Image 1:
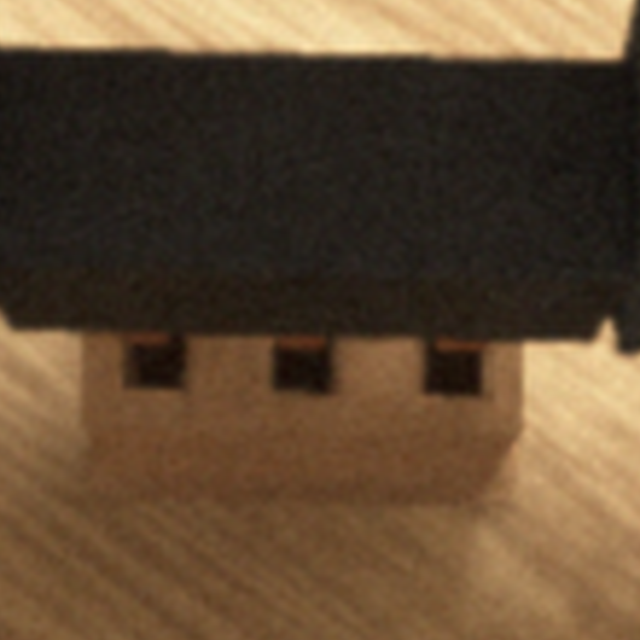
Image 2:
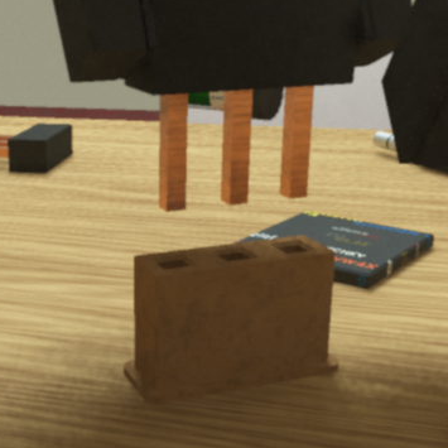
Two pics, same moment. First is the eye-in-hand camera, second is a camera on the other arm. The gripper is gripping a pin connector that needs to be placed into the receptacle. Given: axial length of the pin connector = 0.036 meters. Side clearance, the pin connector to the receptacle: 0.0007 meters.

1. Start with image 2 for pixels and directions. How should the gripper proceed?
It's lined up and straight, so push it straight in.
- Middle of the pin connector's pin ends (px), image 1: (301, 322)
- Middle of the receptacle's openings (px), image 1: (302, 361)
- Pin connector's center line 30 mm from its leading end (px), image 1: (305, 194)
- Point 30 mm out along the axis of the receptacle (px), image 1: (306, 250)
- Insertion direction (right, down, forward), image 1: [0.00, 0.15, 0.99]
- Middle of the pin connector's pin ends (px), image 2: (234, 201)
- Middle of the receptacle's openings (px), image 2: (234, 254)
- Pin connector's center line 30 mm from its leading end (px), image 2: (240, 29)
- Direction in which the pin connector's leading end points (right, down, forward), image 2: [0.01, 0.95, 0.30]
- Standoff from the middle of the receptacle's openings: 9.7 mm
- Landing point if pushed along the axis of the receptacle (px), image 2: (232, 253)
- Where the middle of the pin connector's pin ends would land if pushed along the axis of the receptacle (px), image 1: (300, 353)
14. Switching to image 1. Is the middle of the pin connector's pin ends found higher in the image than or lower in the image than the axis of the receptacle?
Higher
